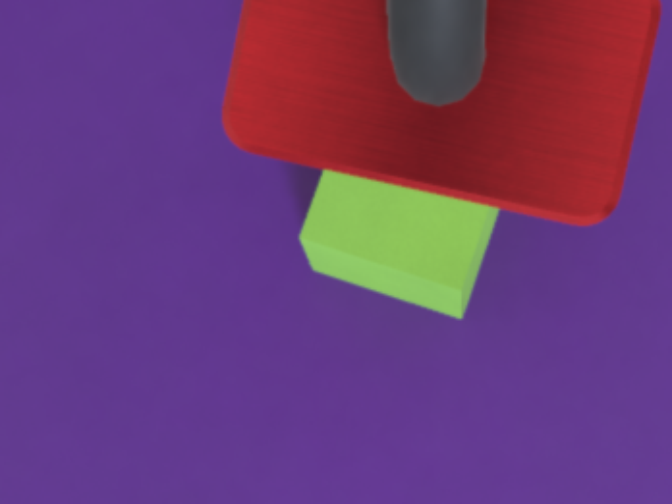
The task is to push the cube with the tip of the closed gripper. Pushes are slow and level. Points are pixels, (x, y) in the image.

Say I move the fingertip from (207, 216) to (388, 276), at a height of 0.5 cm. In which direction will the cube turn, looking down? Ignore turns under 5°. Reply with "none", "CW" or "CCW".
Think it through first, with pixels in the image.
In the image, it goes mostly right.
The center of mass is at (410, 204). Projected to the push's height, it's at (412, 217).
The push's line passes below the center of mass.
Pushing right, below the center of mass, turns it counterclockwise.
Answer: CCW
